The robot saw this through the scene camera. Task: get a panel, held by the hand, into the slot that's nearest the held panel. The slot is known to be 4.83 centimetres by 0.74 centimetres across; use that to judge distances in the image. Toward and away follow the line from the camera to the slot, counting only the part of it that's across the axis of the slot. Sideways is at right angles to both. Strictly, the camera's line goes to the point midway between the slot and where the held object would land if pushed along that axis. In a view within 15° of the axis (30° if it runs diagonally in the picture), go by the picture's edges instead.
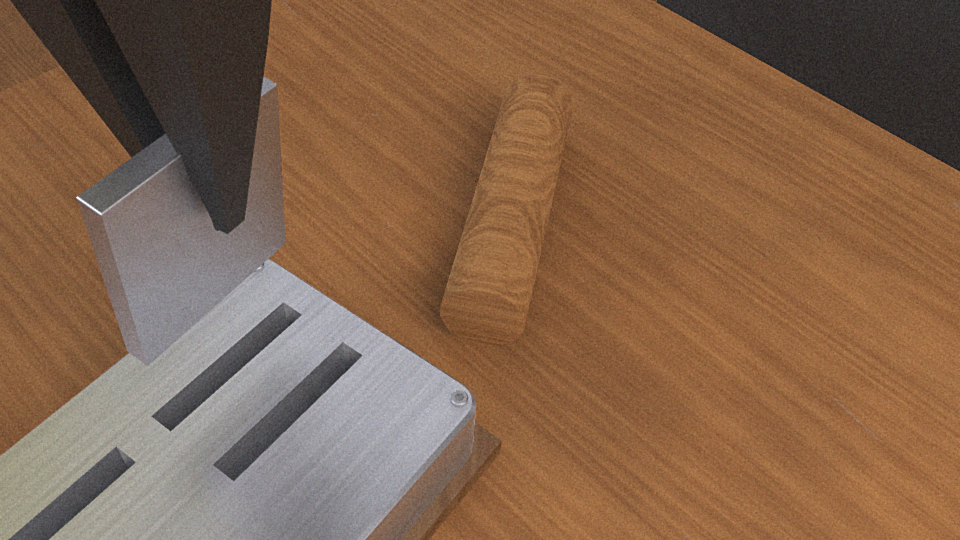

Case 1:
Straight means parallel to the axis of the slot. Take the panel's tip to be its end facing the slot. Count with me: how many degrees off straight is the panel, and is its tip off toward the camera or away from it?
6 degrees, away from the camera.

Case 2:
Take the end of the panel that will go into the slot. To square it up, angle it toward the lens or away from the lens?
Toward the lens

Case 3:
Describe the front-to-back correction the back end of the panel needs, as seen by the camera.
Leaning away from the camera

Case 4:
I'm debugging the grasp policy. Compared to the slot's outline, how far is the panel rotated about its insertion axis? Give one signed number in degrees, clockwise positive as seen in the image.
-3°

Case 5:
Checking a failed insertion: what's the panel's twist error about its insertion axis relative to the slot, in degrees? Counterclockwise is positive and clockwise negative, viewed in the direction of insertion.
3°

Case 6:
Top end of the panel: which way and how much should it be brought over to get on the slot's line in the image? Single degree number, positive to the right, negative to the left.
-3°

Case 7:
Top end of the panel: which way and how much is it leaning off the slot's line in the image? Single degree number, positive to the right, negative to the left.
3°

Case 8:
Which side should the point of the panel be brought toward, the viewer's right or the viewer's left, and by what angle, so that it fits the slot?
The viewer's right, 3°
